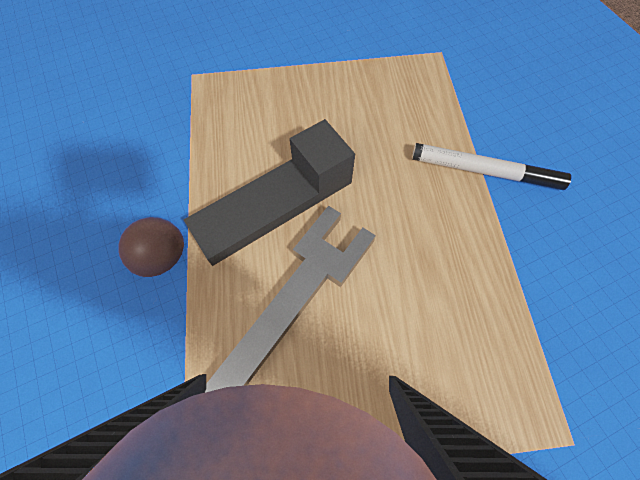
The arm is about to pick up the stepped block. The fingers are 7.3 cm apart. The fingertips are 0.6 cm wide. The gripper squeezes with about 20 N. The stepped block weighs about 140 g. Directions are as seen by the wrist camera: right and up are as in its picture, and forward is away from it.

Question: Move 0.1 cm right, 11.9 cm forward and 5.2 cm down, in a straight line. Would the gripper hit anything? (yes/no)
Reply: no

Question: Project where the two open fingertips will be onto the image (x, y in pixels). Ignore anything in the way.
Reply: [256, 392] and [359, 393]

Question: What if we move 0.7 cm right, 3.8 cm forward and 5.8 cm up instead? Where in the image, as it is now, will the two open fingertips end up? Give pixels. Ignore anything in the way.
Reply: [242, 238] and [389, 239]

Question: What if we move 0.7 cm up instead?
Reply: [206, 363] and [388, 365]

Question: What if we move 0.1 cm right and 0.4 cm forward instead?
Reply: [211, 377] and [389, 379]

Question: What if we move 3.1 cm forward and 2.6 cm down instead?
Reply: [225, 411] and [377, 412]

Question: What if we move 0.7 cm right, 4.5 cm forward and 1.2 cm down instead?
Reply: [245, 372] and [386, 373]

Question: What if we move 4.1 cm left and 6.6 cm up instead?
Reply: [104, 218] and [286, 218]

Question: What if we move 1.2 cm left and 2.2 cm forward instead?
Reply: [195, 363] and [354, 365]

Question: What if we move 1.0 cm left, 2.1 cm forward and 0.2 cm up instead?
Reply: [197, 360] and [357, 361]
